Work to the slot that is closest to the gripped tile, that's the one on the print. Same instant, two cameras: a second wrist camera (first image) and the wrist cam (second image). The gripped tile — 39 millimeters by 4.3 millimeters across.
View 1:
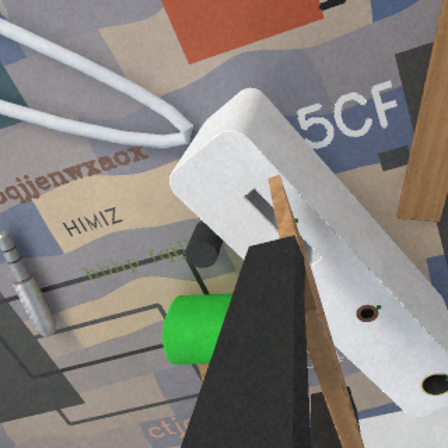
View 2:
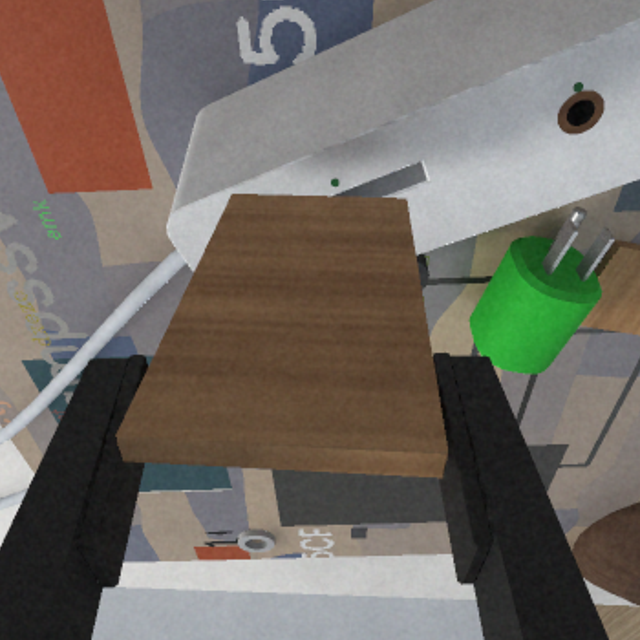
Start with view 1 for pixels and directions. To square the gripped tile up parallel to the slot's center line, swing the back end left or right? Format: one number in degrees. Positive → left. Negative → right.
8.3
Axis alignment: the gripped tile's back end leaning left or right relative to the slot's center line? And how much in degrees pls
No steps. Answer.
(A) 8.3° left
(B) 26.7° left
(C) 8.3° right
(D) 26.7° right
C
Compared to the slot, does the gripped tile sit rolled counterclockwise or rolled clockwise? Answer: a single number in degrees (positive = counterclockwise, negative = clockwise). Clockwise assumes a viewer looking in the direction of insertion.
-23.3
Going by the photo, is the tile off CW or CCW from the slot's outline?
It's off 23.3° CW.
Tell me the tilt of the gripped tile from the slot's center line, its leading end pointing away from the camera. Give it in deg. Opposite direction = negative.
8.1
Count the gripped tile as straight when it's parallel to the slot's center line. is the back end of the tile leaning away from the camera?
no
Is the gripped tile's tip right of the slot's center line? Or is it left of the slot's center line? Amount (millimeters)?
2.1 mm right
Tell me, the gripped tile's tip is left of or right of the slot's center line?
Right
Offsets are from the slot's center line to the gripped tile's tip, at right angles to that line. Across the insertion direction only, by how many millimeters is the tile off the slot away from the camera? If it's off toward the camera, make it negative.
-7.7 mm
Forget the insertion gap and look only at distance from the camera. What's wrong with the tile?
Too close to the camera.
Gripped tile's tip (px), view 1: (290, 224)
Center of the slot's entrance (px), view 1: (284, 228)
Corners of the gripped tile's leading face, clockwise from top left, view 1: (267, 178), (279, 174), (310, 266), (299, 270)
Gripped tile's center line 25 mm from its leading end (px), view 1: (298, 257)
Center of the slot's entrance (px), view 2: (344, 202)
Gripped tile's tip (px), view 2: (318, 204)
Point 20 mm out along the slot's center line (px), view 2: (348, 253)
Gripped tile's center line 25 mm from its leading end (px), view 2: (311, 254)
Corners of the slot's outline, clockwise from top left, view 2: (265, 222), (421, 162), (427, 181), (274, 238)
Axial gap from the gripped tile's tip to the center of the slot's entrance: 8.6 mm
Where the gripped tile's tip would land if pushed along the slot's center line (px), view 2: (318, 184)
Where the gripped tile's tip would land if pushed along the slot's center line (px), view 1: (291, 212)
